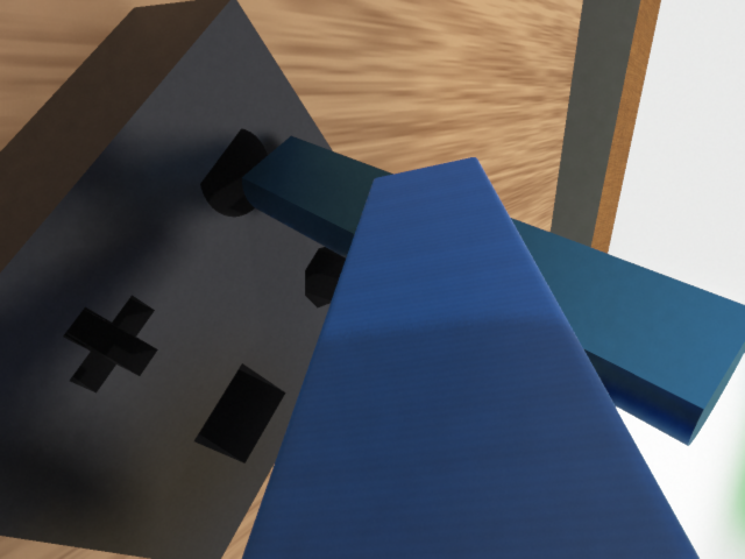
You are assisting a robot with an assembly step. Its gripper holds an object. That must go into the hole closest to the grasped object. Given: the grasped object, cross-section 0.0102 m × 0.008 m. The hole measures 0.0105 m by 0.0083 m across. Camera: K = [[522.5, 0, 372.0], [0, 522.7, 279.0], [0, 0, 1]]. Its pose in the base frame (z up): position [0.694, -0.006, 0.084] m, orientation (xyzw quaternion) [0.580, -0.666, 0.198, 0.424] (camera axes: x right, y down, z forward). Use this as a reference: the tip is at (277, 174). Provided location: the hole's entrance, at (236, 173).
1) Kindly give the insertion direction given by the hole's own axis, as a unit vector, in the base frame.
[0.00, 0.00, -1.00]
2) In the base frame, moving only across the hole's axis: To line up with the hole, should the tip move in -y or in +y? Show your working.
Move down in the image ≈ 0.7 mm, along [-0.98, 0.22, 0.00]
Move away from the camera ≈ -5.4 mm, along [-0.22, -0.98, 0.00]
y: 0.7 × 0.22 + -5.4 × -0.98 = 5.4 mm
=> +y
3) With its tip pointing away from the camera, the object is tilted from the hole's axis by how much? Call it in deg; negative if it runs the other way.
6
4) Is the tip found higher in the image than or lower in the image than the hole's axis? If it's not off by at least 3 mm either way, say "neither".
neither
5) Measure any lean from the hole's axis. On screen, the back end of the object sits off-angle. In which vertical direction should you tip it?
Up
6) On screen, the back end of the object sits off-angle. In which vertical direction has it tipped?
Down
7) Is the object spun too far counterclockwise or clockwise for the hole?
Clockwise
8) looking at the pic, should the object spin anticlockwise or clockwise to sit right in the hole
anticlockwise
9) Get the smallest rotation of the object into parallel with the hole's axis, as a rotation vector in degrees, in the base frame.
[8, 8, 0]
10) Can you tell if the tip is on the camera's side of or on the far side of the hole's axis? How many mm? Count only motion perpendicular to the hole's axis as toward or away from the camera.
Far side, 5.4 mm
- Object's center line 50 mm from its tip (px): (706, 371)
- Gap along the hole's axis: 1.1 mm
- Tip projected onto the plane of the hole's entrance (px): (271, 173)
